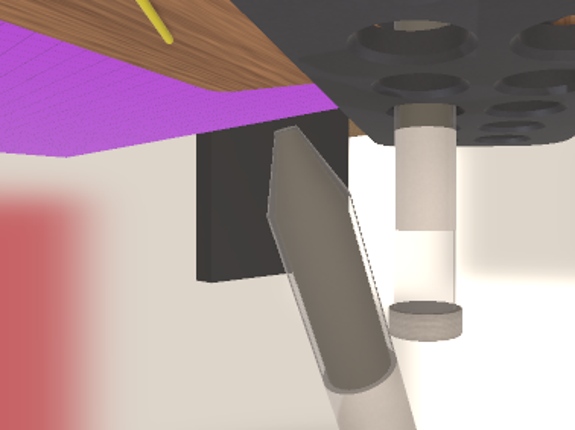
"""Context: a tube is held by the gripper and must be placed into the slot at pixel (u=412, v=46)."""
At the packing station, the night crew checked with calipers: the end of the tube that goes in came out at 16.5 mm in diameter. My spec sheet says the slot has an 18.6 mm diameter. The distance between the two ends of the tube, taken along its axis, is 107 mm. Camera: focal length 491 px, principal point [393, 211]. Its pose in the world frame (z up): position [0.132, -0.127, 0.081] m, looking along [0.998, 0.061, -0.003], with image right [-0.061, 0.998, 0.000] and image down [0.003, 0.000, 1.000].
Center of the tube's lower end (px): [285, 128]
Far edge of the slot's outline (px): [405, 63]
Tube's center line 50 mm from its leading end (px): [356, 355]
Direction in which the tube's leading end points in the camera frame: [-0.23, -0.92, -0.31]
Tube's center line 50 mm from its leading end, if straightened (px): [285, 403]
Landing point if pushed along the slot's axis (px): [286, 63]
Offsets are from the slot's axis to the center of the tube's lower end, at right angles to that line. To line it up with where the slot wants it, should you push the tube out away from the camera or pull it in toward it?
Pull in
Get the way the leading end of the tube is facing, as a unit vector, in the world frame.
[-0.30, -0.25, -0.92]
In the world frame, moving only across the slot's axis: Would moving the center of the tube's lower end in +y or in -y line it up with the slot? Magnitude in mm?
+y, 22.0 mm
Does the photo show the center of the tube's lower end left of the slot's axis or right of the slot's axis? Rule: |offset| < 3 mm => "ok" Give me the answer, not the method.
Left
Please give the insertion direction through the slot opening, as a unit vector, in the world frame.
[0.00, 0.00, -1.00]
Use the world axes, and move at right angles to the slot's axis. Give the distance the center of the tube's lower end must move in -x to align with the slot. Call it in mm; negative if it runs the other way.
10.8
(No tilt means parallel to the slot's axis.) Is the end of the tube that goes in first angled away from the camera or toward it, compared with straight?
toward
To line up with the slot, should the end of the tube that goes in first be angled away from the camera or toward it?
away
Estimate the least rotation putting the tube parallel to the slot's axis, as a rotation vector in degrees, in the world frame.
[15, -18, 0]
